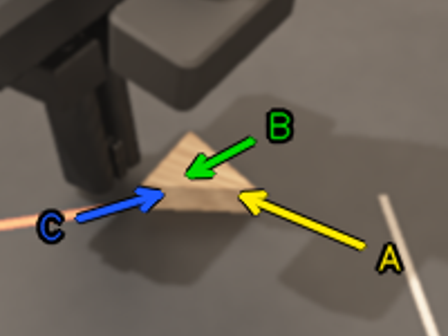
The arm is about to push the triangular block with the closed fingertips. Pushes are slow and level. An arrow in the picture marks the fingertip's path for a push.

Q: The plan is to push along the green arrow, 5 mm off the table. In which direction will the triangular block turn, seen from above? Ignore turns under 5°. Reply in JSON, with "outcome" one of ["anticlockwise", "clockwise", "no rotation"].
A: {"outcome": "anticlockwise"}
